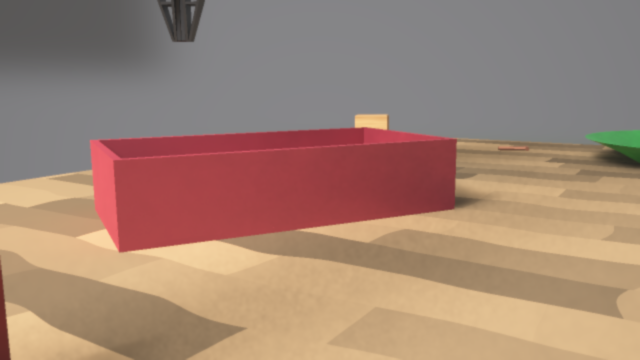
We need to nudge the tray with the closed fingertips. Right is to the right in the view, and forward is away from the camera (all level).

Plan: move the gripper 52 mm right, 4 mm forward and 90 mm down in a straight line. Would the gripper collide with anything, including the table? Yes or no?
No
